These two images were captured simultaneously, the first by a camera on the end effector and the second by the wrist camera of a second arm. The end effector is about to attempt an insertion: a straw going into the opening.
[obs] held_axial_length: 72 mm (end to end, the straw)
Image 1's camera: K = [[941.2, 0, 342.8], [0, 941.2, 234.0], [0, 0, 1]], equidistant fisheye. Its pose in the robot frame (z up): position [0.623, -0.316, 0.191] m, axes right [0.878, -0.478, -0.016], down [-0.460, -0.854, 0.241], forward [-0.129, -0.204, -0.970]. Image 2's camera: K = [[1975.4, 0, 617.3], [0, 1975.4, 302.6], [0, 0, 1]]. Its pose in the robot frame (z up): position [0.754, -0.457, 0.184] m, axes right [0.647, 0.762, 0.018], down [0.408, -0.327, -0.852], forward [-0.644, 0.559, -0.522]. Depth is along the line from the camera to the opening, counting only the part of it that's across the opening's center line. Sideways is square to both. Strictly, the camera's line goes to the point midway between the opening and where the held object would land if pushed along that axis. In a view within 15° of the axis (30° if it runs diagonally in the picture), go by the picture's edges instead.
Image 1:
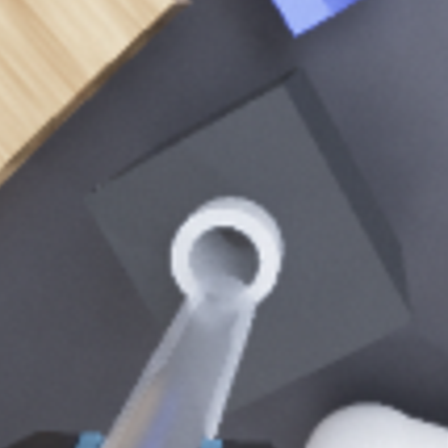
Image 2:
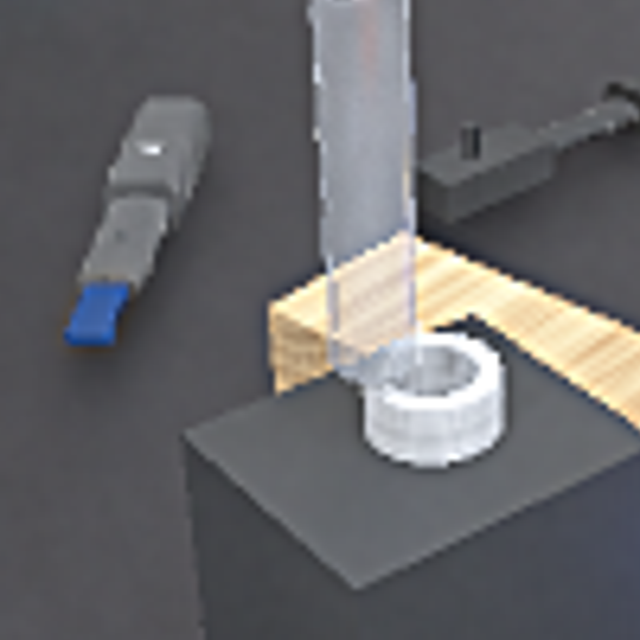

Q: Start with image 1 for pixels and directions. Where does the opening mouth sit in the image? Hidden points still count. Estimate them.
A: (224, 261)
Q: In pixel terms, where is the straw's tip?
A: (220, 306)
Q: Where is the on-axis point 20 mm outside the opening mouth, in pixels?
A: (204, 299)
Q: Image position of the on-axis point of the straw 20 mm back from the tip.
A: (201, 349)
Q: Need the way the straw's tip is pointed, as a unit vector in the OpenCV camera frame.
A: [0.01, -0.23, 0.97]
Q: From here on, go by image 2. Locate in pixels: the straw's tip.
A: (374, 359)
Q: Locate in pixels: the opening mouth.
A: (431, 370)
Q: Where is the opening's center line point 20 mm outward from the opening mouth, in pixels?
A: (426, 230)
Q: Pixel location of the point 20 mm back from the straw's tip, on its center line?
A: (368, 217)
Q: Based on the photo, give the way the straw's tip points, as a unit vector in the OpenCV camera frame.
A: [-0.03, 0.85, 0.52]
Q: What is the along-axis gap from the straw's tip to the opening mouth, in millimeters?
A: 2.1
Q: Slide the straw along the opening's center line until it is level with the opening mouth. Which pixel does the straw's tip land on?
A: (375, 373)
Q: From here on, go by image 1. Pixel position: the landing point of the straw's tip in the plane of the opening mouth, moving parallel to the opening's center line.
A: (222, 302)
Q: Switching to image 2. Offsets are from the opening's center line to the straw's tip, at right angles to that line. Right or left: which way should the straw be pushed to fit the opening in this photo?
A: It should be pushed to the right.
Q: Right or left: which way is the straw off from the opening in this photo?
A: It's off to the left.
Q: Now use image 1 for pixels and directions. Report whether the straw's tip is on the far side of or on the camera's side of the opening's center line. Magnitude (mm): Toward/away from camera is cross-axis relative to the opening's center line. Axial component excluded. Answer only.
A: 6.4 mm to the far side
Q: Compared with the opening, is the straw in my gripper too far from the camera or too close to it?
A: It's too far from the camera.
